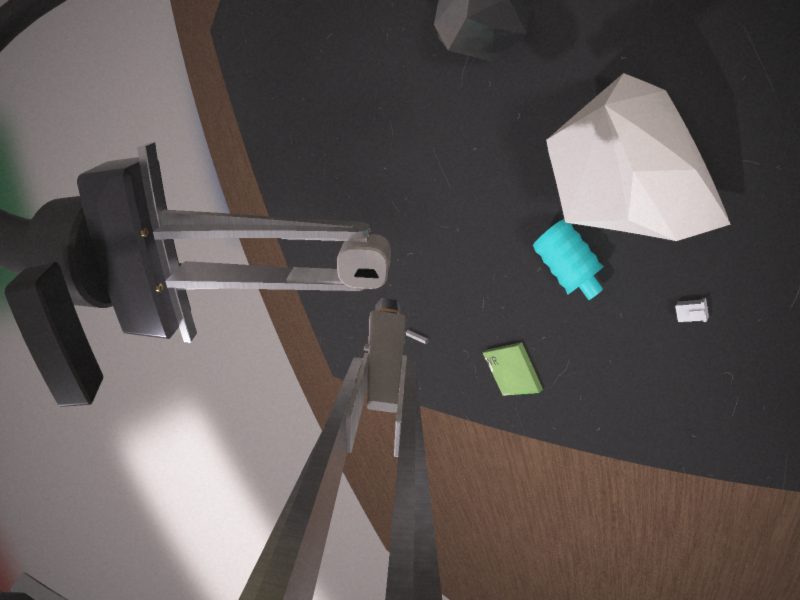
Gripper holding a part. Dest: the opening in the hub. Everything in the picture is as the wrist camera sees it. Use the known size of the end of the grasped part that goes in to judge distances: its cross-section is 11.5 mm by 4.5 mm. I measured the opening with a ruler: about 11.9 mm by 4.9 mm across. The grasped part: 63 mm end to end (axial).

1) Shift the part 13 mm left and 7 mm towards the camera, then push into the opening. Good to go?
No. Tilt the part's rear end 2.9° left, pivoting on its tip. Roll it 8.2° counterclockwise, as seen from its rear end. Then make that move, and push it straight in.
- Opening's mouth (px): (366, 273)
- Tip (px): (388, 302)
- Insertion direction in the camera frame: [0.06, -0.54, 0.84]
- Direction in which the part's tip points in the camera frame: [0.01, -0.54, 0.84]
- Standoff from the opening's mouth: 10 mm
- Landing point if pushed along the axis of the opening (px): (390, 291)
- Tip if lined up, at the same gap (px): (363, 284)
